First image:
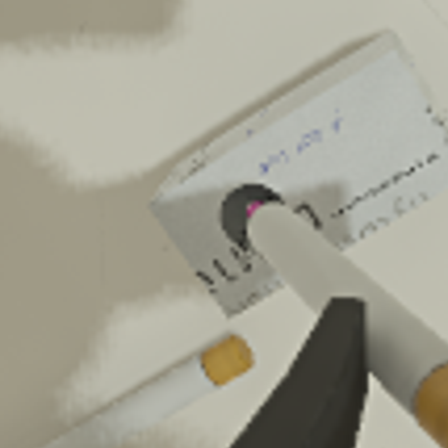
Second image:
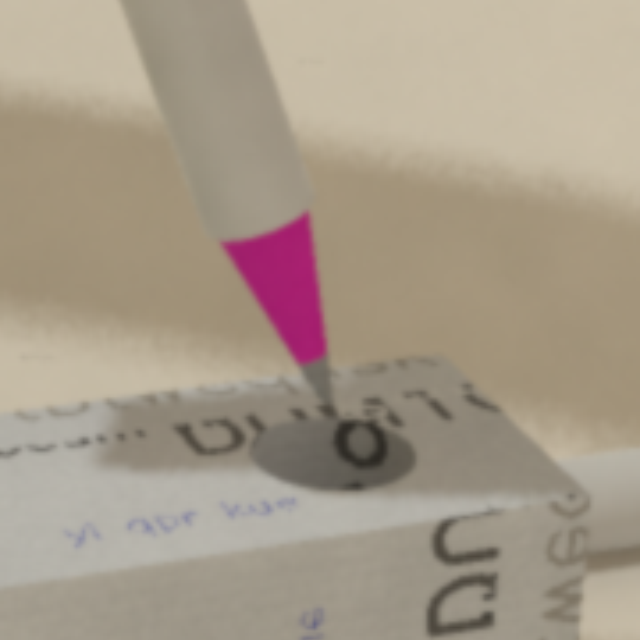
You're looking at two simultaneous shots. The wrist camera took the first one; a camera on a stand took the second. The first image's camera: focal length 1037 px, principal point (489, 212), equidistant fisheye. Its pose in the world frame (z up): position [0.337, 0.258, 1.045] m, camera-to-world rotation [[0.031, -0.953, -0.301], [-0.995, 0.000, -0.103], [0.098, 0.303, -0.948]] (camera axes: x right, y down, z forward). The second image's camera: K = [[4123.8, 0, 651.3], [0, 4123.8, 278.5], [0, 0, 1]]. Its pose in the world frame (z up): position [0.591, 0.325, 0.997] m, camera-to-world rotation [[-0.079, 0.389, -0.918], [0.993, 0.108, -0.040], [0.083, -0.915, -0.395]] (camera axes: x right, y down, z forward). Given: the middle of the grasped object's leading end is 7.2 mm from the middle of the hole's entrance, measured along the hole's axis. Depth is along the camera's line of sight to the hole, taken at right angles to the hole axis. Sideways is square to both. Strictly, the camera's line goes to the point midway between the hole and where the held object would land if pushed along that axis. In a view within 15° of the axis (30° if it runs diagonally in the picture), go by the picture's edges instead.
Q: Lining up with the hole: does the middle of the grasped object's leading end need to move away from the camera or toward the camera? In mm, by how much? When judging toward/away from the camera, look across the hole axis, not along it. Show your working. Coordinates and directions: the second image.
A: The second image: leading end at (328, 401), hole at (333, 453)
The first image: leading end at (249, 205), hole at (253, 217)
Let g be the gap along the axis, d the offset away from the second image's camera, and s the offset to the right in the second image
s ≈ -0.7 mm
In the second image it looks 4.4 mm out along the axis: 0.9 g + 0.44 d = 4.4
In the first image it looks -1.9 mm out along the axis: 0.33 g + 0.82 d + 0.46 s = -1.9
Solving: g = 7.3 mm, d = -4.8 mm
So: away, 4.8 mm
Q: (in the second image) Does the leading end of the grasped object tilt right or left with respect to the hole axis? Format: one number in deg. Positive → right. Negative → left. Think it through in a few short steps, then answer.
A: Leading end at (328, 401)
30 mm back along its center line: (213, 85)
If it were straight, that would be at (347, 71)
The difference has a component of 132.4 px left
At about 12.25 px/mm, that's 132.4 / 12.25 = 10.8 mm
Its back end leans asin(10.8 / 30) = 21° that way, so its leading end points right
So: 21
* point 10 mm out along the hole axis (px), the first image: (248, 232)
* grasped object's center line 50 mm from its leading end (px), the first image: (326, 280)
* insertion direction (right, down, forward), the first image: [-0.10, -0.30, 0.95]
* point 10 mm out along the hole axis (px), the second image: (339, 348)
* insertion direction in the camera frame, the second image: [-0.08, 0.92, 0.39]
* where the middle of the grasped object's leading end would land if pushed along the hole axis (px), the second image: (323, 477)
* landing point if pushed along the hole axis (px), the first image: (253, 194)
